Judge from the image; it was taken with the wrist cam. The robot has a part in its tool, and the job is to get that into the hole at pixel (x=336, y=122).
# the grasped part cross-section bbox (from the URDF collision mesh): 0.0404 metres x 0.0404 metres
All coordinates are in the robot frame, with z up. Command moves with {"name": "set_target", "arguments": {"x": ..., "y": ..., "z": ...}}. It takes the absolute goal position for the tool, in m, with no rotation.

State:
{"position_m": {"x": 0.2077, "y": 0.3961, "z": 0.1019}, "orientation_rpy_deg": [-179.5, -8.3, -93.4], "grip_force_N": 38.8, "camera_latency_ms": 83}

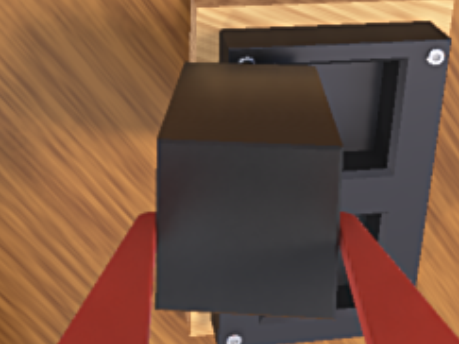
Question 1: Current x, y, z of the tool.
{"x": 0.2077, "y": 0.3961, "z": 0.1019}
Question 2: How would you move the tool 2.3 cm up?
{"name": "set_target", "arguments": {"x": 0.2077, "y": 0.3961, "z": 0.1249}}
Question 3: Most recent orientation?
[-179.5, -8.3, -93.4]
